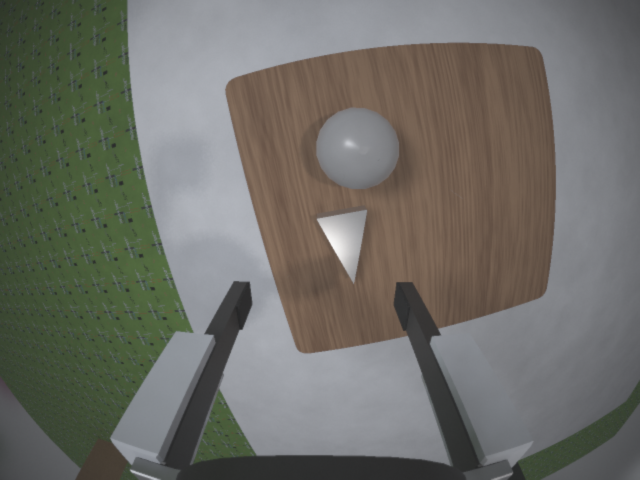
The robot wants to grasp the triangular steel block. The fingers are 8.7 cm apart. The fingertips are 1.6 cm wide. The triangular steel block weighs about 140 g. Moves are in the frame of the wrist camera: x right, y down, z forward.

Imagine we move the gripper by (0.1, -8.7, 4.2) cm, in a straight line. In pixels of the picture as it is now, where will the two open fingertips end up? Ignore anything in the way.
(266, 168) and (381, 168)

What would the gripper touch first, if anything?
The ball

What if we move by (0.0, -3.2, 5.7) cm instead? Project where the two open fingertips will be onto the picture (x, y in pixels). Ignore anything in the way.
(267, 240) and (377, 240)

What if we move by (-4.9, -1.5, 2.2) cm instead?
(192, 263) and (314, 265)

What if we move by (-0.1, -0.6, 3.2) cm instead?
(259, 277) and (382, 277)

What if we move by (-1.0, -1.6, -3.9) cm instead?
(211, 273) and (394, 274)

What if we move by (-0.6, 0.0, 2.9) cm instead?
(252, 285) and (376, 286)

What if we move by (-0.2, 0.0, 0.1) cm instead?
(248, 292) and (390, 293)

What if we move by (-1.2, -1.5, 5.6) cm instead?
(253, 261) and (362, 262)

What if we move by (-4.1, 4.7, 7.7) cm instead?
(228, 326) and (324, 330)
